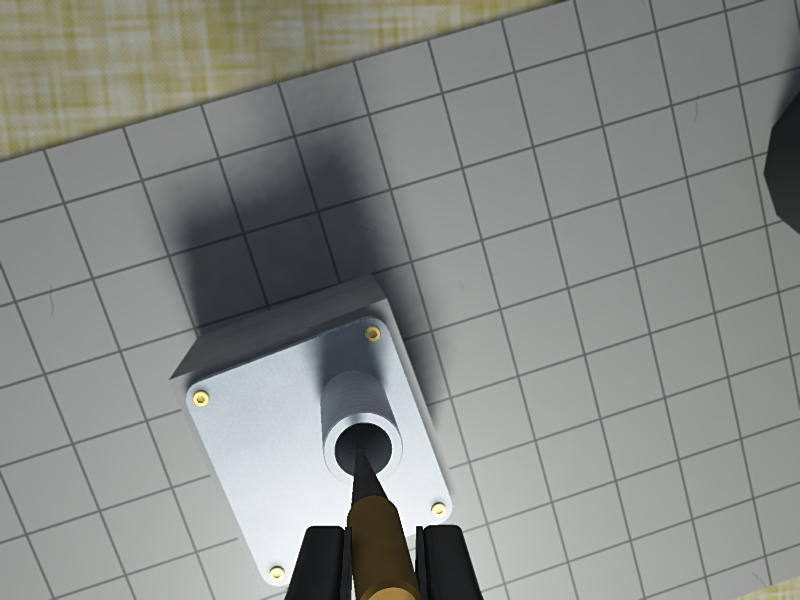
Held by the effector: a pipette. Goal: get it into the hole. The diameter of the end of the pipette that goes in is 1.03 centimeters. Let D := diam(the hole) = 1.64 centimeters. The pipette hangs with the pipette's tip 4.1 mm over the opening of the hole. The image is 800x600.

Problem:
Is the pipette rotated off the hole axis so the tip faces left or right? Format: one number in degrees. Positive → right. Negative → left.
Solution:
0
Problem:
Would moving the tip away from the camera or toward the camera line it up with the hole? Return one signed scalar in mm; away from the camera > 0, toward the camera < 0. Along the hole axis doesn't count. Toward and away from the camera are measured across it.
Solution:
1
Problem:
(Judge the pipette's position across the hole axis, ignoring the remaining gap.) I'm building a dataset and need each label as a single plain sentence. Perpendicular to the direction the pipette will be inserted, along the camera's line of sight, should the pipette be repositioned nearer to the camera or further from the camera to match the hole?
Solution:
It should be repositioned further from the camera.
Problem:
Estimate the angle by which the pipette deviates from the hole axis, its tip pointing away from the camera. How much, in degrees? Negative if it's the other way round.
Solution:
-1
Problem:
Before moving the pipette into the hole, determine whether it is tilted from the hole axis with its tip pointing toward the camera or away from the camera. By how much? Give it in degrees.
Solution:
toward, 1°
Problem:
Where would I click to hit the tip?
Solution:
[359, 451]
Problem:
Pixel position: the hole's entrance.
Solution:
[363, 450]
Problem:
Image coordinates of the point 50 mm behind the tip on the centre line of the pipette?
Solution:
[377, 543]
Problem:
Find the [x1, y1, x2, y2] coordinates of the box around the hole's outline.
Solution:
[334, 422, 392, 477]
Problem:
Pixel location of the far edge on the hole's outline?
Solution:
[368, 476]
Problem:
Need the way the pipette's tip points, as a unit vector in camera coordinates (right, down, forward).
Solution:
[-0.13, -0.18, 0.97]
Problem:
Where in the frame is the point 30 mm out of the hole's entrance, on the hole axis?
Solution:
[372, 495]
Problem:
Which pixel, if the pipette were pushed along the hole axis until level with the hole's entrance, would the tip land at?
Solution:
[358, 446]
